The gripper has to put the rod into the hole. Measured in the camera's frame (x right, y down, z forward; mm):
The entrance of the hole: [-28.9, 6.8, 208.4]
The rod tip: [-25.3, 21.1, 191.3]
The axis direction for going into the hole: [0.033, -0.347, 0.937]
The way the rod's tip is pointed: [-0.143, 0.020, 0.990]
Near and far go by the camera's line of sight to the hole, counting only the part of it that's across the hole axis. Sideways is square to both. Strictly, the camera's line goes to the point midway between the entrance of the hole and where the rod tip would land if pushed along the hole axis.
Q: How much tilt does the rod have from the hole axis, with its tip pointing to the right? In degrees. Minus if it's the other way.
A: -1
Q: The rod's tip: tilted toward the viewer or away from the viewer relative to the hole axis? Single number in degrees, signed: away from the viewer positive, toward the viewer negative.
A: 24
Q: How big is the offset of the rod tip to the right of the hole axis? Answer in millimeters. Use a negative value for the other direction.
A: 6.7
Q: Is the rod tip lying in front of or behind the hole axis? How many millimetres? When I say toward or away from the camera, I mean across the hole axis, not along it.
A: 5.3 mm behind
